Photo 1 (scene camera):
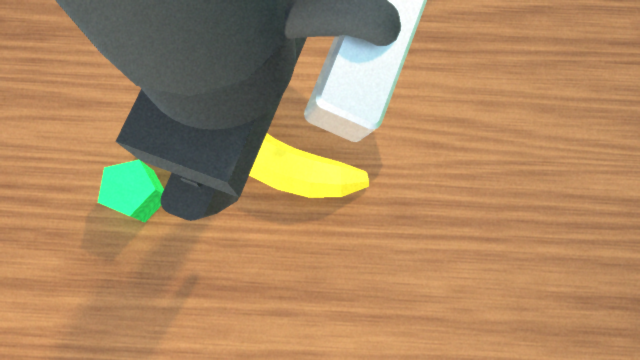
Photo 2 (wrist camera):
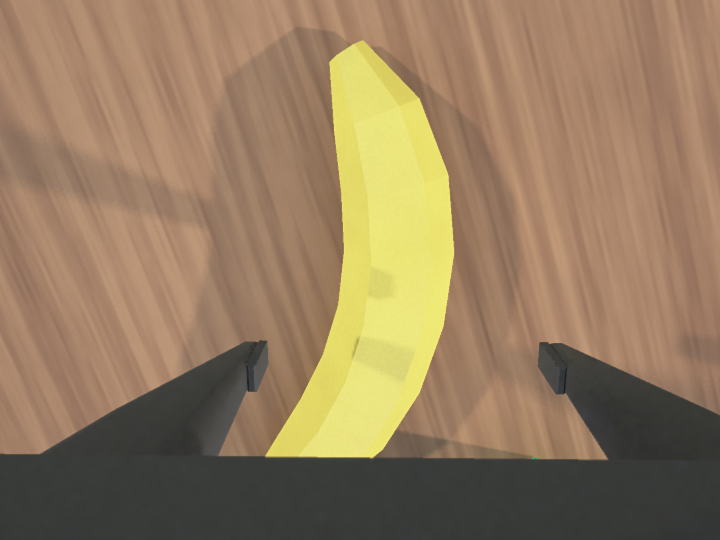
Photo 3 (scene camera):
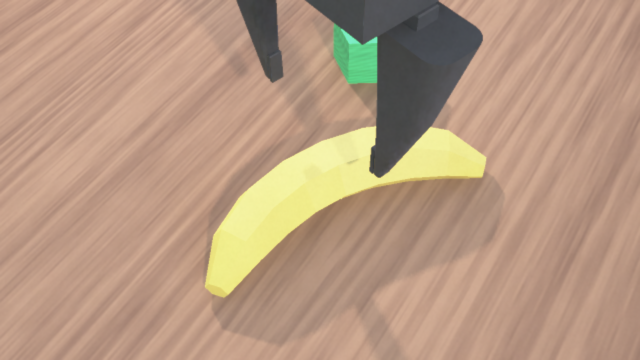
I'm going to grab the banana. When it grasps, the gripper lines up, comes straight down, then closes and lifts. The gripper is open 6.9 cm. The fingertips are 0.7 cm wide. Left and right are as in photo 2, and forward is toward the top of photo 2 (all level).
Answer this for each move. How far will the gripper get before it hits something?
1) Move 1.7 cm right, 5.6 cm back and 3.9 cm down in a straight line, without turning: About 4.5 cm
